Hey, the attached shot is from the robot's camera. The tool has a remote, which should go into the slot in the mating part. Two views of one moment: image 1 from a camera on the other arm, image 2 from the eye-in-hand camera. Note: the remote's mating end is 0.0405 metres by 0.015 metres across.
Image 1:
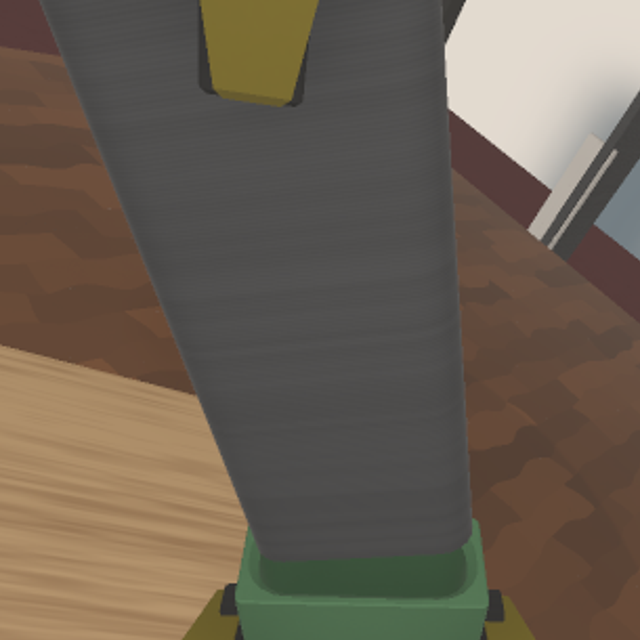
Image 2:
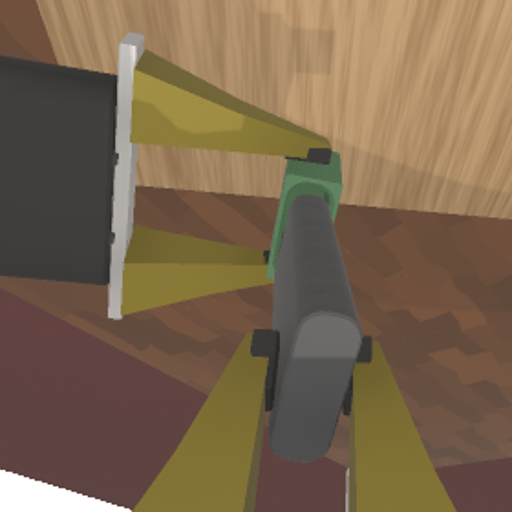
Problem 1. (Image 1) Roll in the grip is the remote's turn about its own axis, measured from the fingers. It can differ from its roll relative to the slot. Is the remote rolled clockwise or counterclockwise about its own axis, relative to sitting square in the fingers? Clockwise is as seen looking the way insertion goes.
clockwise

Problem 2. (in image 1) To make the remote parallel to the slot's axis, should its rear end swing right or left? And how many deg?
right, 9 deg

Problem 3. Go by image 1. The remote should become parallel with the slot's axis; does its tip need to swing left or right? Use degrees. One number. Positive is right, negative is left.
-9

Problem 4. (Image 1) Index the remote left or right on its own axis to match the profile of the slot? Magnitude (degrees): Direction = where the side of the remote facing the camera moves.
right, 2 deg

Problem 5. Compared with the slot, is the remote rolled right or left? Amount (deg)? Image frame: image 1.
left, 2 deg

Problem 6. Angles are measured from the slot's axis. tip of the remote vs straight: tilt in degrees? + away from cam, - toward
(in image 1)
-2°

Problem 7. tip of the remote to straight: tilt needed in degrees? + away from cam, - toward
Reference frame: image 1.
+2°

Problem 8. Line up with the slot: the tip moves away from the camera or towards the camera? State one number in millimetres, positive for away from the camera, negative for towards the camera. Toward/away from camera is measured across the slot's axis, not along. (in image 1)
0

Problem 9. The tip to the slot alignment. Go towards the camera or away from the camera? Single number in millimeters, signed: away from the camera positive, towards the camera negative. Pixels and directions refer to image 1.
0
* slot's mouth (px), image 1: (363, 556)
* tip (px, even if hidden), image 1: (363, 529)
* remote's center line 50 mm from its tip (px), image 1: (308, 284)
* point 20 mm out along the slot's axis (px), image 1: (364, 486)
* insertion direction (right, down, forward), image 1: [-0.02, 0.70, 0.71]
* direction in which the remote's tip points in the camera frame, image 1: [0.14, 0.72, 0.68]
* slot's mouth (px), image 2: (302, 234)
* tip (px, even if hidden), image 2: (301, 244)
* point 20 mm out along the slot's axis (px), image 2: (301, 259)
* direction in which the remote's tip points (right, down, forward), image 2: [-0.06, -0.34, 0.94]
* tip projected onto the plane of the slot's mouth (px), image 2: (302, 233)
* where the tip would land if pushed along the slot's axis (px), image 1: (363, 558)

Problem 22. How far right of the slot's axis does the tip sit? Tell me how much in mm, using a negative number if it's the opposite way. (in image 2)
0
